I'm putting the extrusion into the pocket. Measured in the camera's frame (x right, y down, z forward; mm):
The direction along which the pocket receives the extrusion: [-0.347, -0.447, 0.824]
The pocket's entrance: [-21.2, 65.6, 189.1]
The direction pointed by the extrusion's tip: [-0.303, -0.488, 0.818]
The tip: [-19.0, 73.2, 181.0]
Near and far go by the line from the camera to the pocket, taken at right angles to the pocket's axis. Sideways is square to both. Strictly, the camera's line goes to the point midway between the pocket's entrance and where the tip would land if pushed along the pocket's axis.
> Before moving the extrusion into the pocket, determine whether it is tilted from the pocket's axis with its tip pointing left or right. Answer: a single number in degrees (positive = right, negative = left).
3
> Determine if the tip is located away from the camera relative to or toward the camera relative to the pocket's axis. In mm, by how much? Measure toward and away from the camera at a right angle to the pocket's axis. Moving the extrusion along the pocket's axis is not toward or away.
away, 2.4 mm
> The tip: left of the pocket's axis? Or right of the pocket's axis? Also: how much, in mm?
left, 2.1 mm
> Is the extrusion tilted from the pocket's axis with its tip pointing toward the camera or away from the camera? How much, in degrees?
toward, 2 degrees
